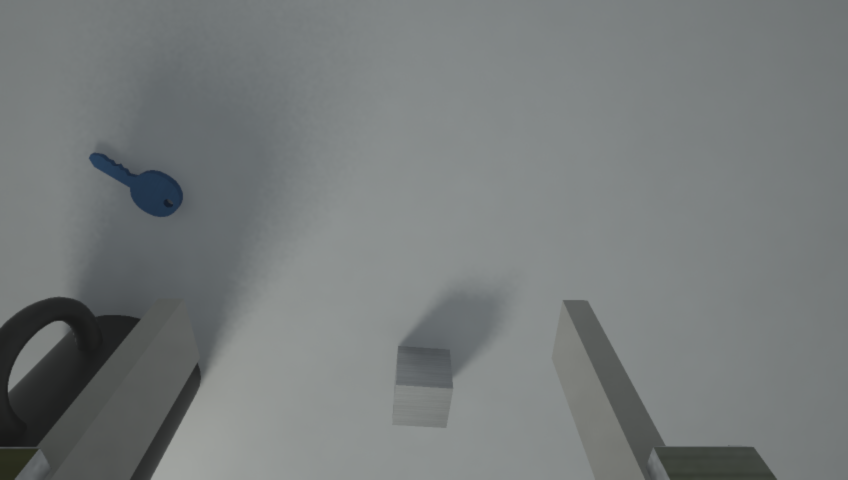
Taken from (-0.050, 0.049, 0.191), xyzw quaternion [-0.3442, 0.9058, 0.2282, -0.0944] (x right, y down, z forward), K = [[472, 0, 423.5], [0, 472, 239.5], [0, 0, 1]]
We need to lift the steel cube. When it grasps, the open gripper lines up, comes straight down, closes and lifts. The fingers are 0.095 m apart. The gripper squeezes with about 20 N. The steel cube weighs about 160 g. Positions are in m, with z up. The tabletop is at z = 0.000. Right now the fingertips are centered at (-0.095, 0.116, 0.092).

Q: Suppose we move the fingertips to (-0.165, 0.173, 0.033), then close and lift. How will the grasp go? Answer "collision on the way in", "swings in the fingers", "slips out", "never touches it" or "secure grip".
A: never touches it
